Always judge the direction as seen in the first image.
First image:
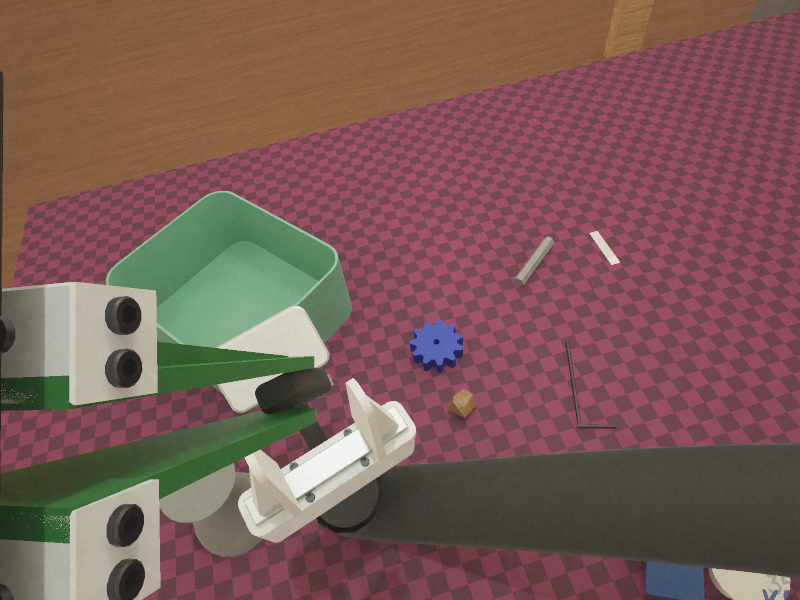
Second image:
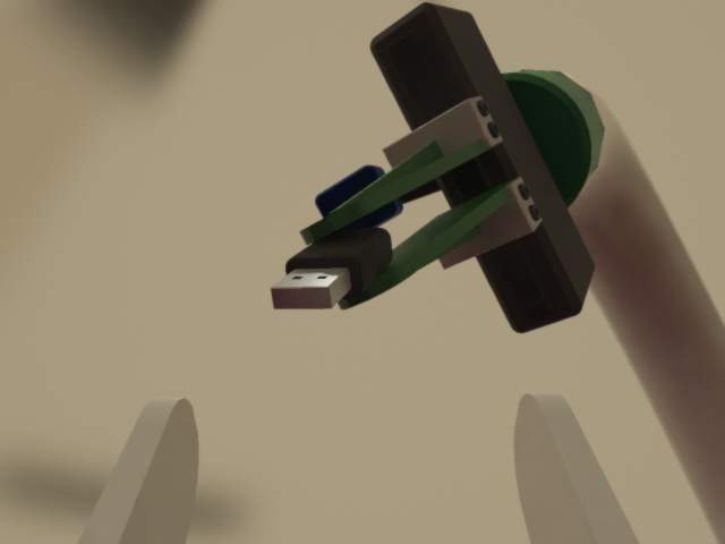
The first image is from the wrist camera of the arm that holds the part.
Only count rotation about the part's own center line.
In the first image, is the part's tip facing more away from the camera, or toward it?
Away

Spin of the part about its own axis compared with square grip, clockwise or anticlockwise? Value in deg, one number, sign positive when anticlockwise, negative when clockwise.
23
